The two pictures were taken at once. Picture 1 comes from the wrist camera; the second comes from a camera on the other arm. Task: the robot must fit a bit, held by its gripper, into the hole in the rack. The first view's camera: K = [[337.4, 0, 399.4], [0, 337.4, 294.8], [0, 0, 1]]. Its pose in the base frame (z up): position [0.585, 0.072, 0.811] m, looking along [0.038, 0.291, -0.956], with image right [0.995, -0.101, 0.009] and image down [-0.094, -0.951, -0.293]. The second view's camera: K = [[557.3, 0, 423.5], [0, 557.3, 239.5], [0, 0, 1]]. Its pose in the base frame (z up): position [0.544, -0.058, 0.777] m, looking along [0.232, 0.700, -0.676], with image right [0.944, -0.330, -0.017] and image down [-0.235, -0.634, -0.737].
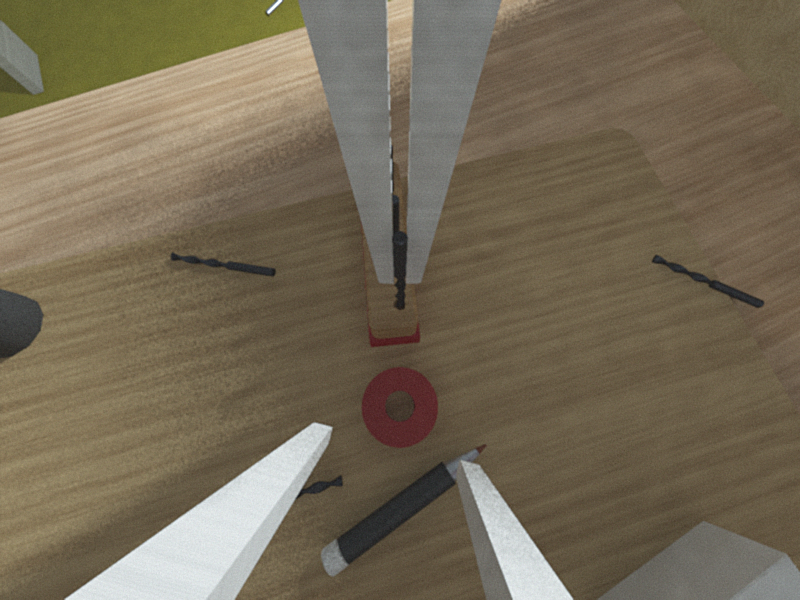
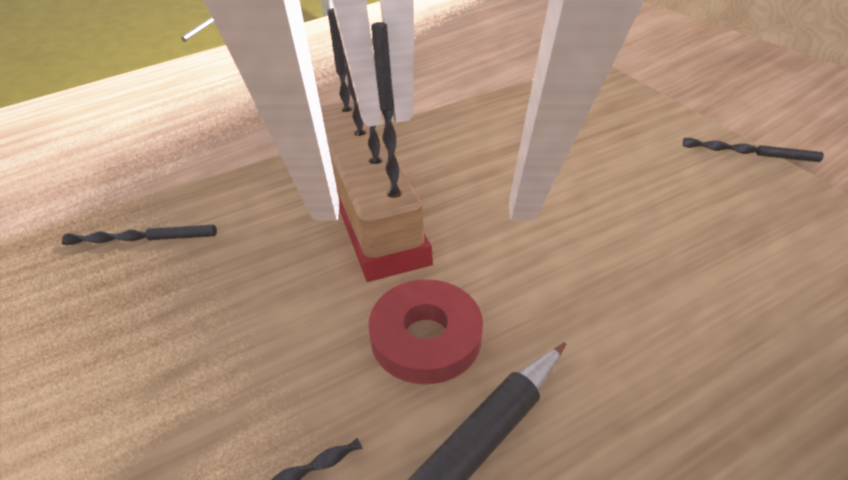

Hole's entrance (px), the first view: (399,304)
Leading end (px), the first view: (399,304)
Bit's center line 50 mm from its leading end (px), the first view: (399,261)
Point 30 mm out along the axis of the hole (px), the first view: (399,281)
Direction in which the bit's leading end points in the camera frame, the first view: [0.00, 0.37, 0.93]
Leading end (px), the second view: (394,192)
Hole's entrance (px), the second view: (394,193)
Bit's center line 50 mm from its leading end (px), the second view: (383,77)
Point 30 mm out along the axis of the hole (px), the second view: (388,127)
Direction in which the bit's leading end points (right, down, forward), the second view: [0.05, 0.79, 0.62]
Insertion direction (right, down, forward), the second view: [0.05, 0.79, 0.61]
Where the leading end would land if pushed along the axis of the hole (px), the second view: (394,193)
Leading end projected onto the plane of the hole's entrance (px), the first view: (399,304)

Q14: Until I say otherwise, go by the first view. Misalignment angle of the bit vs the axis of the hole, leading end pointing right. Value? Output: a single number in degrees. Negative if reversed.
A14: 0

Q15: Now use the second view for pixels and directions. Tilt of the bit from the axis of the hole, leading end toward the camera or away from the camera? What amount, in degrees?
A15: 0 degrees
